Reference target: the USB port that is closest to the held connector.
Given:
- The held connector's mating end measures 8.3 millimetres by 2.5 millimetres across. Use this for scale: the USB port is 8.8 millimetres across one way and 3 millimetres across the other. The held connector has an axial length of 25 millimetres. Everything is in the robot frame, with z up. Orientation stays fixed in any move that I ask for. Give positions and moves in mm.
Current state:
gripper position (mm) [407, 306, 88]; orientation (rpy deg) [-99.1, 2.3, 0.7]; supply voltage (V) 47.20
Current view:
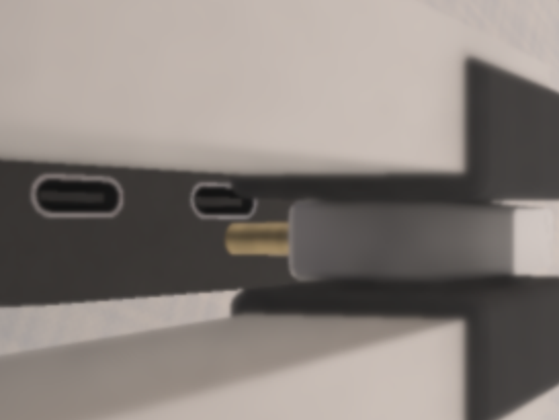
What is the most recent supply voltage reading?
47.20 V

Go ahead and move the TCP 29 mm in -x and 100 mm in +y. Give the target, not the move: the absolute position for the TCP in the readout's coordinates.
[378, 406, 88]

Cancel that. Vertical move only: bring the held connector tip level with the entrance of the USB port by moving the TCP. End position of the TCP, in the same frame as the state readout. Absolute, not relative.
[407, 306, 70]
